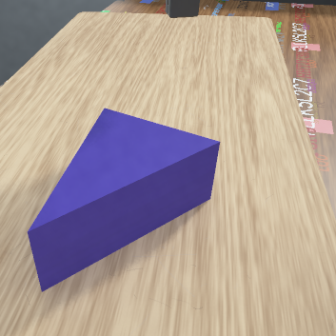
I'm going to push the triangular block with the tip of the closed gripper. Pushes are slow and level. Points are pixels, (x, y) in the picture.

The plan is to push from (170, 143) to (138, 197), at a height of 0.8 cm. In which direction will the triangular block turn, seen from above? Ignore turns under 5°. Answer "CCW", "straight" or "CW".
CW
